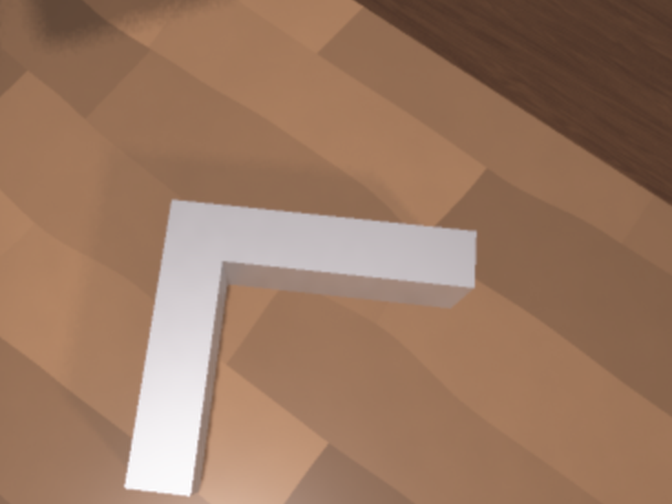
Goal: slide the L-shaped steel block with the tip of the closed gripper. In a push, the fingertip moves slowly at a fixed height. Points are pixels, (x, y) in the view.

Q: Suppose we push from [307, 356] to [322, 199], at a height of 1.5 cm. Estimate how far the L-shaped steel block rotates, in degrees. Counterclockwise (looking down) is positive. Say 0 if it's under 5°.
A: 26
